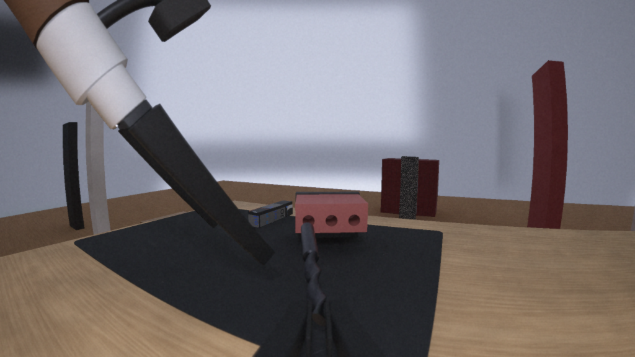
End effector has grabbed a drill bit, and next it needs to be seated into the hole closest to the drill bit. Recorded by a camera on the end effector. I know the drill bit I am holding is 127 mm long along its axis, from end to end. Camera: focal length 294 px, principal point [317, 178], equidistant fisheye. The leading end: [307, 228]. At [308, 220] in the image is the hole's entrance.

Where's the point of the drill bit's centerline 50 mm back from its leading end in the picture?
[310, 253]

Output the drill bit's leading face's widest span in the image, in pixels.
11 px

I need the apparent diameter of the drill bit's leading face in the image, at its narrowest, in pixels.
10 px

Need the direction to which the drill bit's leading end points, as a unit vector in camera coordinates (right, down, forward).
[-0.08, -0.23, 0.97]

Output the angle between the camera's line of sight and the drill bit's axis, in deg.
23°

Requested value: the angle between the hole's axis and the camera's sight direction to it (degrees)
15°

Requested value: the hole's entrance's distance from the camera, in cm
30.0 cm

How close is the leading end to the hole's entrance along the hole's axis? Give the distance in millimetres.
Can't tell exactly from nearly end-on: roughly 13 to 44 mm. A side view would settle it.

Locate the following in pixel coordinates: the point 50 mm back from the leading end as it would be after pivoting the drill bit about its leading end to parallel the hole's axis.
[307, 246]

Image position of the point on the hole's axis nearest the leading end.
[308, 229]

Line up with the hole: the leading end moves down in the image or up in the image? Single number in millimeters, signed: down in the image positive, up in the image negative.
1.3

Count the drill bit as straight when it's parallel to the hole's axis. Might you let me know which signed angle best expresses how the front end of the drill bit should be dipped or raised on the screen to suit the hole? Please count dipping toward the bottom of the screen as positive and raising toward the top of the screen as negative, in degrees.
+7°

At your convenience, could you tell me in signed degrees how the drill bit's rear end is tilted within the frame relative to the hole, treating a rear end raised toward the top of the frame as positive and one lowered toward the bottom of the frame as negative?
-7°
